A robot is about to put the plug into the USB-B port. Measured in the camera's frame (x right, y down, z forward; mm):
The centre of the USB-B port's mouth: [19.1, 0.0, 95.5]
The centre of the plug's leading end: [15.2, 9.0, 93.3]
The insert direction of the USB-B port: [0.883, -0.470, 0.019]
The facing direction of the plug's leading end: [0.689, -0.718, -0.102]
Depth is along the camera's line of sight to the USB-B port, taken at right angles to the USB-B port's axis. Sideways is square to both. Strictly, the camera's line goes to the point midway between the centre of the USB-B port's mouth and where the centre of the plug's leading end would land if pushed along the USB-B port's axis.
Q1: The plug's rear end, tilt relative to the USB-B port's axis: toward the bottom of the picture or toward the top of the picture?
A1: Down
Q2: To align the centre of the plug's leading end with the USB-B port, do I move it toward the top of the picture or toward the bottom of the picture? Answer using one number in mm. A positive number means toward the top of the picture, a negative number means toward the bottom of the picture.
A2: 6.3
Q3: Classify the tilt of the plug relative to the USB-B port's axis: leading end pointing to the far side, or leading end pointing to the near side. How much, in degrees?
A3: Near side, 10°
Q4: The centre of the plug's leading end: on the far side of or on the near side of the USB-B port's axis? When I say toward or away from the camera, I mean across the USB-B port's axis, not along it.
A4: Near side
